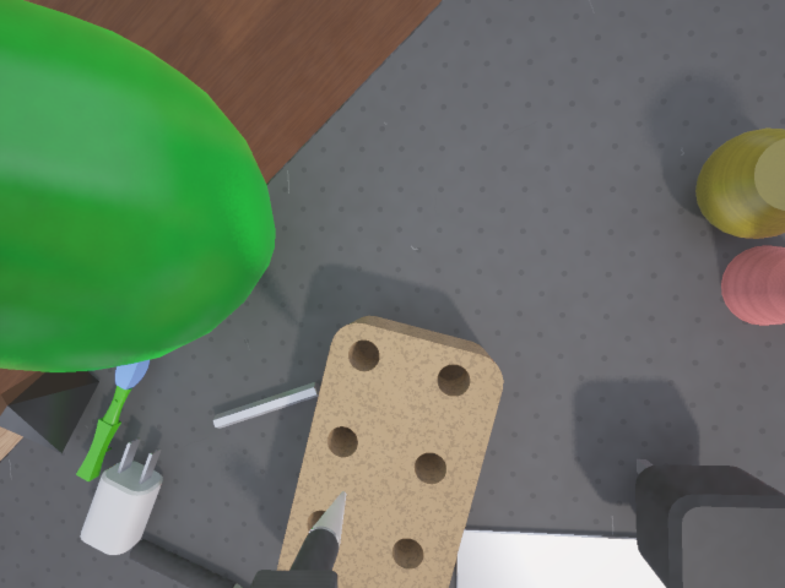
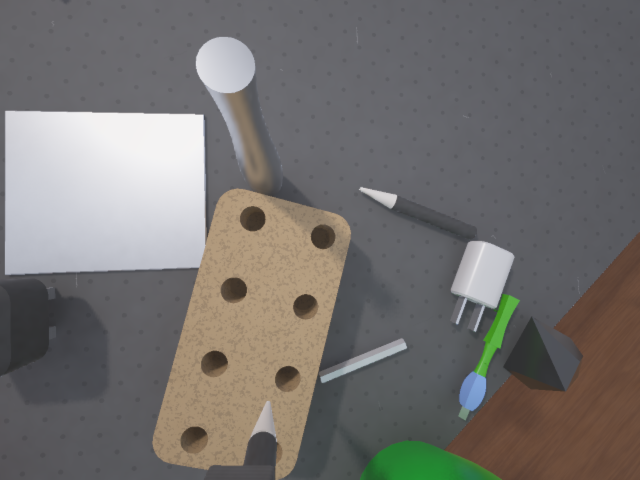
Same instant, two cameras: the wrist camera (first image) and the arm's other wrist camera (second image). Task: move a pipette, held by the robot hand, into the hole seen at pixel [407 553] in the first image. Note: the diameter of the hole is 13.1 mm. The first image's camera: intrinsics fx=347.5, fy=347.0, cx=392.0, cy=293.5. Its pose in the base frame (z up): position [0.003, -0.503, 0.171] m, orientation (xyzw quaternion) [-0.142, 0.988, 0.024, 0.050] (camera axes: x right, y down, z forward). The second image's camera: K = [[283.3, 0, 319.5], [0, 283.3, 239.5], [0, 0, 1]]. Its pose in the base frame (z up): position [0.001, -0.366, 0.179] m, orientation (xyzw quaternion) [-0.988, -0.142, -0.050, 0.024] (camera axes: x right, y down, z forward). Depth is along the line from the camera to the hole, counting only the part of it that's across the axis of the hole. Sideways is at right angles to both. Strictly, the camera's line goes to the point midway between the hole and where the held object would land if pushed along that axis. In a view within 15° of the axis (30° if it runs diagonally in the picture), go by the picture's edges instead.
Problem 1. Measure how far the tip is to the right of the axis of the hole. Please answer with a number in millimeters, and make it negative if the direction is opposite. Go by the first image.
-27.4
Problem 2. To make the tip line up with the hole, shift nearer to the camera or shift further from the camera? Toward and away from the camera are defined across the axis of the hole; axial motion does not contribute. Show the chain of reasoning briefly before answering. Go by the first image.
The first image: tip at [343, 494], hole at [407, 553]
The second image: tip at [268, 403], hole at [233, 290]
Let g be the gap along the axis, d the offset away from the first image's camera, and s the offset to the right in the first image
s ≈ -27.4 mm
In the first image it looks -13.0 mm out along the axis: 0.63 g + 0.77 d + 0.1 s = -13.0
In the second image it looks 15.4 mm out along the axis: 0.23 g - 0.72 d + 0.65 s = 15.4
Solving: g = 28.8 mm, d = -36.9 mm
So: Further
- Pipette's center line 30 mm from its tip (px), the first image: [313, 564]
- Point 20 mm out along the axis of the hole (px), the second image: [224, 296]
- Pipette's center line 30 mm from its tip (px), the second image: [260, 460]
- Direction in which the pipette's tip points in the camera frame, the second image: [-0.10, 0.00, 0.99]
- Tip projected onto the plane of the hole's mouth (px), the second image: [272, 372]
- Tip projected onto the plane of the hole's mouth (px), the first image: [360, 451]
